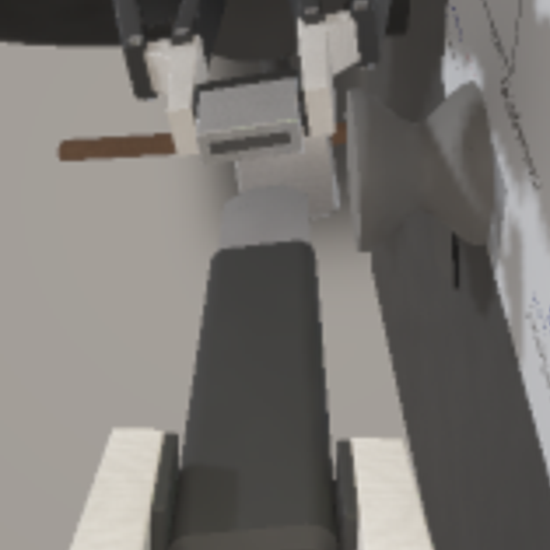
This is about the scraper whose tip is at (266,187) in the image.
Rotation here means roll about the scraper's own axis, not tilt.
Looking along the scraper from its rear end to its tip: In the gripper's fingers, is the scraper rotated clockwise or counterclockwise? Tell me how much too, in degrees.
10° counterclockwise
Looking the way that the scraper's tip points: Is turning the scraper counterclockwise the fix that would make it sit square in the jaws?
no
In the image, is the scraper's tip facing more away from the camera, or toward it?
away
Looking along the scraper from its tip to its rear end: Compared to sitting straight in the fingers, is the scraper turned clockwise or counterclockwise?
clockwise
